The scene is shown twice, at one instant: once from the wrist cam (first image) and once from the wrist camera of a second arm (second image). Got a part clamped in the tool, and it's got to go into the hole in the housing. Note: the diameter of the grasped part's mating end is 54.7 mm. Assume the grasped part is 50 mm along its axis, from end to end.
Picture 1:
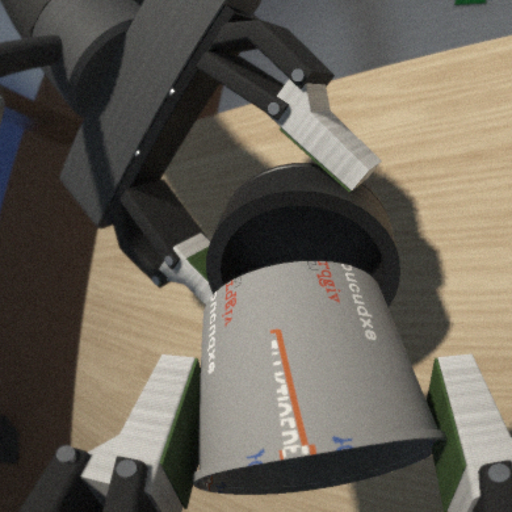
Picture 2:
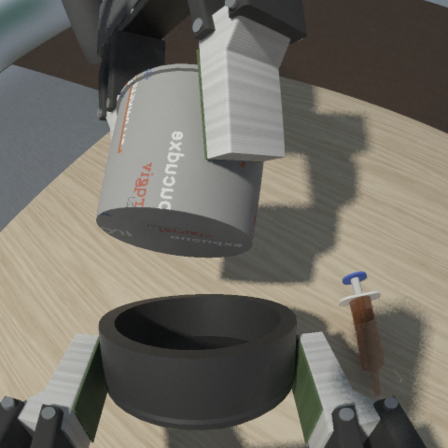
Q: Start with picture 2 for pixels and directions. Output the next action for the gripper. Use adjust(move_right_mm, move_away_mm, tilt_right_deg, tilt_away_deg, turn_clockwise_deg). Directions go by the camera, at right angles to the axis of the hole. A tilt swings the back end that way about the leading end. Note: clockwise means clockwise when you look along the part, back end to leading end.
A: adjust(7.5, 5.7, -10, -20, 0)
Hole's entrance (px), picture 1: [302, 278]
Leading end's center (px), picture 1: [293, 314]
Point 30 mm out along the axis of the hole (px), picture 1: [297, 334]
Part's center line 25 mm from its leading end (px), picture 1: [307, 389]
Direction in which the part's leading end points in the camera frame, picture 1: [-0.17, -0.64, 0.75]
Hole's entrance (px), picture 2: [197, 317]
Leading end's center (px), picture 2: [173, 237]
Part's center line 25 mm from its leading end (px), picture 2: [183, 174]
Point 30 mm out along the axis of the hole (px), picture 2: [194, 238]
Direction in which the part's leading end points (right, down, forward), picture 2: [-0.12, 0.91, -0.41]
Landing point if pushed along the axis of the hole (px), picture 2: [176, 322]
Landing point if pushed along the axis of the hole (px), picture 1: [299, 258]
